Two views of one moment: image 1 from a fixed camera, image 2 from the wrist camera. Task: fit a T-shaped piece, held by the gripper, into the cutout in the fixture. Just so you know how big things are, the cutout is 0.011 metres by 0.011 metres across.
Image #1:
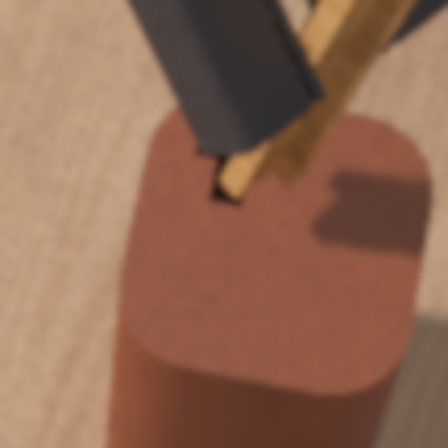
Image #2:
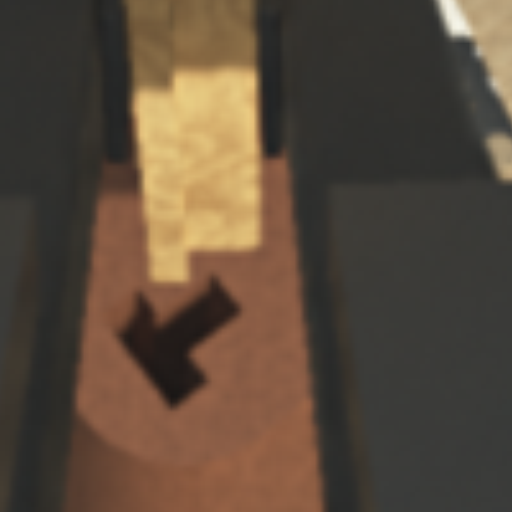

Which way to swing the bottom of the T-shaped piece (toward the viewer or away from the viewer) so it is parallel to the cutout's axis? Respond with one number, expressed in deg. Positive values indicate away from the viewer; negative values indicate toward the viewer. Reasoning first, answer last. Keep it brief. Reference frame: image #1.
Bottom at (254, 169)
30 mm back along its center line: (314, 67)
If it were straight, that would be at (274, 54)
The difference has a component of 4.4 px toward the viewer
At about 7.03 px/mm, that's 4.4 / 7.03 = 0.6 mm
Its rear end leans asin(0.6 / 30) = 1° that way, so its bottom points away from the viewer
Answer: -1

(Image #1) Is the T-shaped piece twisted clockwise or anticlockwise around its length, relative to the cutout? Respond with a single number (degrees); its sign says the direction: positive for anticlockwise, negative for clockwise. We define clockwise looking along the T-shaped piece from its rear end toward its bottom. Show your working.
Across its bottom, its midline runs from (230, 143) to (277, 196)
Matched to the cutout, that would run from (220, 160) to (288, 179)
So it's rolled about 37° clockwise
Answer: -37

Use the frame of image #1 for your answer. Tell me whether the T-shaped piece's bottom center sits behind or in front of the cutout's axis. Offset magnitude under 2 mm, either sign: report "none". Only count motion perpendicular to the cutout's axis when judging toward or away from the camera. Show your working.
Image #1: bottom at (254, 169), cutout at (231, 169)
Image #2: bottom at (205, 231), cutout at (182, 326)
Let g be the gap along the axis, d the offset away from image #1's camera, and s the offset to the right in image #1
s ≈ 3.0 mm
In image #1 it looks 0.4 mm out along the axis: 0.48 g + 0.88 d - 0.01 s = 0.4
In image #2 it looks 8.3 mm out along the axis: 0.35 g - 0.71 d + 0.62 s = 8.3
Solving: g = 9.2 mm, d = -4.5 mm
Answer: in front
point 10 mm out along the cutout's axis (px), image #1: (237, 133)
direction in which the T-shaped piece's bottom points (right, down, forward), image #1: [-0.15, 0.35, 0.93]
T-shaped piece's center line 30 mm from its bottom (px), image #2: (194, 32)
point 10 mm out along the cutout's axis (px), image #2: (188, 285)
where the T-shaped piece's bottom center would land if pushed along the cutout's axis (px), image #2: (199, 271)
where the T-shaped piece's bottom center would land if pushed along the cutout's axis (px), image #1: (248, 202)

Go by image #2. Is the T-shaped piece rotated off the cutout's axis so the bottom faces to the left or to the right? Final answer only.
right

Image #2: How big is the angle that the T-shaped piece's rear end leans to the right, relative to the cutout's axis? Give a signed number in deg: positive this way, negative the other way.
-7
